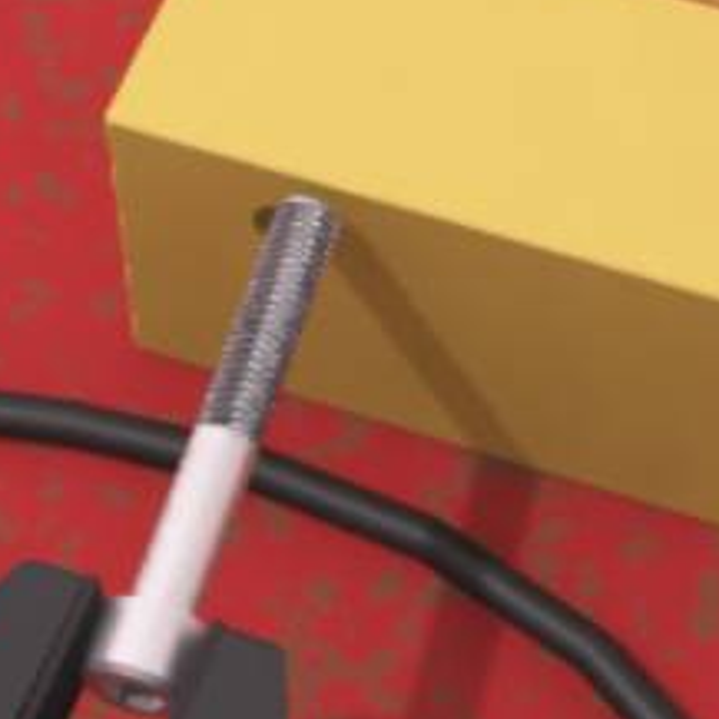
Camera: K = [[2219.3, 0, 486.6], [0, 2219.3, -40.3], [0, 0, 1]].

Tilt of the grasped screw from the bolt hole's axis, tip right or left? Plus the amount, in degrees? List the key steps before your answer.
Tip at [309, 215]
30 mm back along its center line: [199, 513]
If it were straight, that would be at [185, 508]
The difference has a component of 14.8 px right
At about 12.21 px/mm, that's 14.8 / 12.21 = 1.2 mm
Its tail end leans asin(1.2 / 30) = 2° that way, so its tip points left
Final answer: Left, 2°

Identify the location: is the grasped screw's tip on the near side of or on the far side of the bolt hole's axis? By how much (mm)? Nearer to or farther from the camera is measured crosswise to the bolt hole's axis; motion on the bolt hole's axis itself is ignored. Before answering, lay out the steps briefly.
Tip at [309, 215], bolt hole at [289, 230]
Gap along the axis ≈ 1.2 mm
Pushed straight in, it lands at [314, 204]
Its miss has a component of 33.6 px to the near side
Scale that way ≈ 5.53 px/mm
Offset = 33.6 / 5.53 = 6.1 mm
Final answer: Near side, 6.1 mm

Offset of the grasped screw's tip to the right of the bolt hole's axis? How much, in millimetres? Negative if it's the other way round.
+1.2
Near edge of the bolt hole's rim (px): [296, 211]
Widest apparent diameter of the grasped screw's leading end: 64 px
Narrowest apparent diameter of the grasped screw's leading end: 33 px
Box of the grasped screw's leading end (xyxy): [279, 195, 339, 233]
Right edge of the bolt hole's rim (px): [324, 245]
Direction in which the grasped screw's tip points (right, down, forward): [0.25, -0.74, 0.62]
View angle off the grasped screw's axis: 59°
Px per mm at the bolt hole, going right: 10.8
